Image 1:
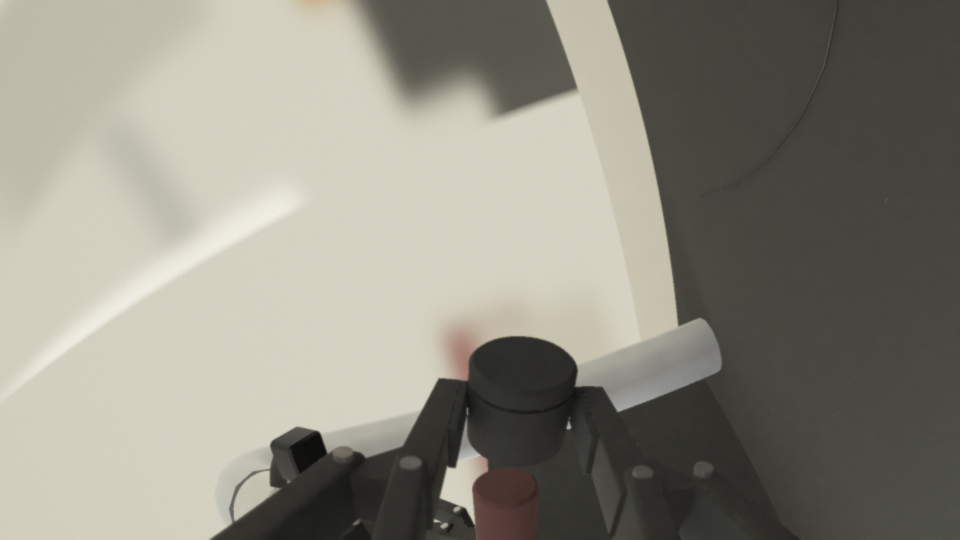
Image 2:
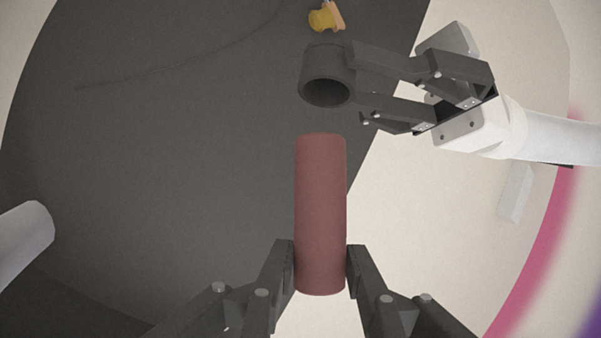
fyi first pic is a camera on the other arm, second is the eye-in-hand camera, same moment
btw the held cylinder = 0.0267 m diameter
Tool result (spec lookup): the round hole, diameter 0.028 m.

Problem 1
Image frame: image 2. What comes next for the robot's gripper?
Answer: Swing the held cylinder's back end 7° to the left and 9° toward the viewer, pivoting on its tip. Move the held cylinder 0.6 mm to the right and 2.0 mm away from the viewer. Then guide it straight in.
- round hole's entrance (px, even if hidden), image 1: (515, 432)
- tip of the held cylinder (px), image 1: (505, 484)
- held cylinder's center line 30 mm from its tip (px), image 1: (506, 533)
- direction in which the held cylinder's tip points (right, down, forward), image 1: [-0.05, -0.98, -0.17]
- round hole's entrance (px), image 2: (326, 92)
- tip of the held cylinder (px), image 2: (320, 138)
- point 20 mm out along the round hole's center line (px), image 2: (323, 122)
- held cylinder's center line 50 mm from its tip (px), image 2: (320, 235)
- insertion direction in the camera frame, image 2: [0.13, -0.94, 0.30]
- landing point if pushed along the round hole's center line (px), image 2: (325, 90)
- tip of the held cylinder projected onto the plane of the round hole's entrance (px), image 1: (511, 429)
